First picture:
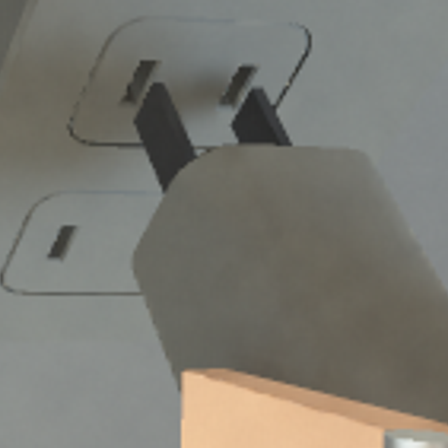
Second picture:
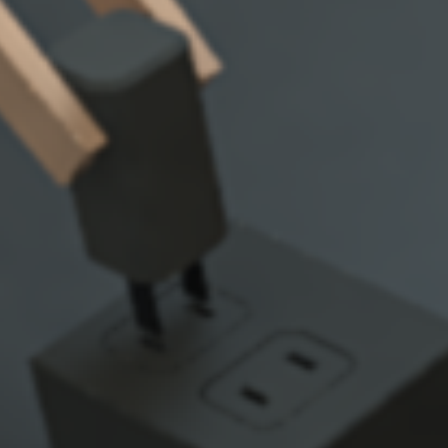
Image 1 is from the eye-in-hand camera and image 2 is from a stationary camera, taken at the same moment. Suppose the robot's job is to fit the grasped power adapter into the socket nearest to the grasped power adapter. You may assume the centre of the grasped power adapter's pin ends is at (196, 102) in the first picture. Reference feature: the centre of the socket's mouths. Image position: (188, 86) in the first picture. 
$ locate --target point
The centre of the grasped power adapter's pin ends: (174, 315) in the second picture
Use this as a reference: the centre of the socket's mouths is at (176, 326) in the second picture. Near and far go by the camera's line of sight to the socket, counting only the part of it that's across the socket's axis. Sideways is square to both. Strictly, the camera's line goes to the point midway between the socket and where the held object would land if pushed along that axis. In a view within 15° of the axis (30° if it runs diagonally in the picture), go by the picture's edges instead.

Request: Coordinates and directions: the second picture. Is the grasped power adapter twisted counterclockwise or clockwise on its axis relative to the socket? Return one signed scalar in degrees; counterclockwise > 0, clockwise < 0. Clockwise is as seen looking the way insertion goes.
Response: 0
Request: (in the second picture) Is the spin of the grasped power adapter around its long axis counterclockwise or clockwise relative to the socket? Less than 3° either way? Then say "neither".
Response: neither
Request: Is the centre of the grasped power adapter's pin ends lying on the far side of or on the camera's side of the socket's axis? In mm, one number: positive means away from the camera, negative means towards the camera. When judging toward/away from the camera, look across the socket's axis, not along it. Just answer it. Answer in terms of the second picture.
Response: 0
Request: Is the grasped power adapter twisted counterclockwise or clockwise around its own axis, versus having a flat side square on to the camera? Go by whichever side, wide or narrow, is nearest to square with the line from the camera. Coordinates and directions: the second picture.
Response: Counterclockwise
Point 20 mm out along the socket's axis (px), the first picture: (247, 212)
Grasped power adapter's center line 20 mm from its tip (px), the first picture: (257, 230)
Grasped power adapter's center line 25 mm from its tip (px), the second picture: (151, 212)
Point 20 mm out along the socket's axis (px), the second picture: (158, 244)
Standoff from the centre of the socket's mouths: 3 mm
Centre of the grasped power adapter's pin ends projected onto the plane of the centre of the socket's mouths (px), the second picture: (176, 326)
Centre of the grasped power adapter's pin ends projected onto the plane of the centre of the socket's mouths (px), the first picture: (189, 86)
